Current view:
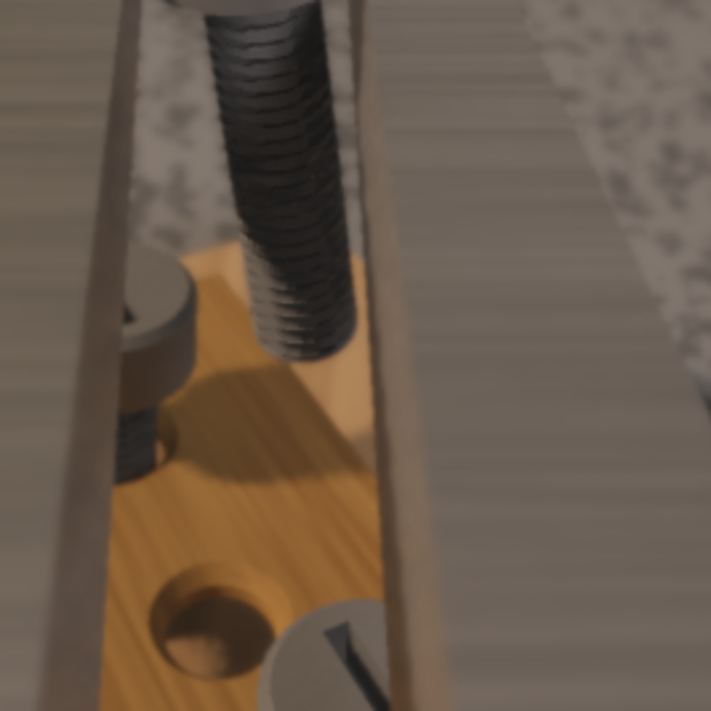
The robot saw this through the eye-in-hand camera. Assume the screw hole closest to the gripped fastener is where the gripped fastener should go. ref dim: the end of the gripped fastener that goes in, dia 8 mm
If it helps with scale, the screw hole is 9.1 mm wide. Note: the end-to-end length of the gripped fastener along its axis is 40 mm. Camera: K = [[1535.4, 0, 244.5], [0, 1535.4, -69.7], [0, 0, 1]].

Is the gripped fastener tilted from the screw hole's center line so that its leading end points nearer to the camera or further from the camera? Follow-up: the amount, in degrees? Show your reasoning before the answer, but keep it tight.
Leading end at (306, 326)
20 mm back along its center line: (276, 109)
If it were straight, that would be at (316, 91)
The difference has a component of 15.5 px nearer to the camera
At about 7.86 px/mm, that's 15.5 / 7.86 = 2.0 mm
Its top leans asin(2.0 / 20) = 6° that way, so its leading end points further from the camera
So: 6° further

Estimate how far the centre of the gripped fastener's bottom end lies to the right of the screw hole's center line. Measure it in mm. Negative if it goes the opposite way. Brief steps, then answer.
Leading end at (306, 326), screw hole at (220, 619)
Gap along the axis ≈ 29.7 mm
Pushed straight in, it lands at (293, 615)
Its miss has a component of 72.9 px to the right
Scale that way ≈ 12.3 px/mm
Offset = 72.9 / 12.3 = 5.9 mm
So: 5.9

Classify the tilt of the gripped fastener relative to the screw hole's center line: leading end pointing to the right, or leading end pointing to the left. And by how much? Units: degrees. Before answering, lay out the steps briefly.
Leading end at (306, 326)
20 mm back along its center line: (276, 109)
If it were straight, that would be at (316, 91)
The difference has a component of 39.9 px to the left
At about 14.91 px/mm, that's 39.9 / 14.91 = 2.7 mm
Its top leans asin(2.7 / 20) = 8° that way, so its leading end points to the right
So: 8° right

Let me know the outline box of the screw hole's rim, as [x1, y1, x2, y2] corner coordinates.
[164, 574, 276, 667]

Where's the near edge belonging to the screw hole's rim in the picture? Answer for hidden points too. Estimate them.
(218, 667)

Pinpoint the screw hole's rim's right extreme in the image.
(277, 621)

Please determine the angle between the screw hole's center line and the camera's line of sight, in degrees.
40

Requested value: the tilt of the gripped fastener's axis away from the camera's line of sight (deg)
45

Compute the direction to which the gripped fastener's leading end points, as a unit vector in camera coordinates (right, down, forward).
[0.12, 0.85, 0.51]
